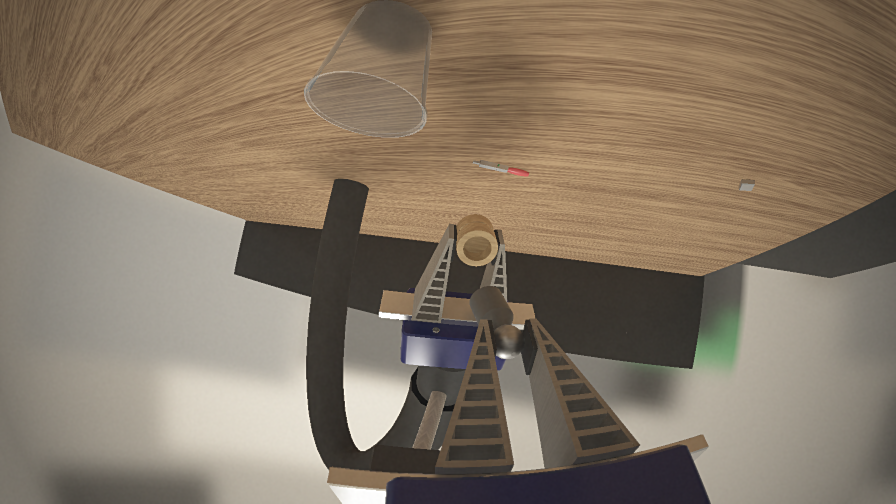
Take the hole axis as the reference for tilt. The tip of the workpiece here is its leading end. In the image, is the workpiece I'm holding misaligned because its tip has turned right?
No

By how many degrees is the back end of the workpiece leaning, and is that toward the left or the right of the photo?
12°, toward the right.

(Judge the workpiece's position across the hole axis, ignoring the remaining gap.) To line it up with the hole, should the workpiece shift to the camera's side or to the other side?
the camera's side

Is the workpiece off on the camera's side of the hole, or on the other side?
the other side

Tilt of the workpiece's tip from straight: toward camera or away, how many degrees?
Toward, 3°
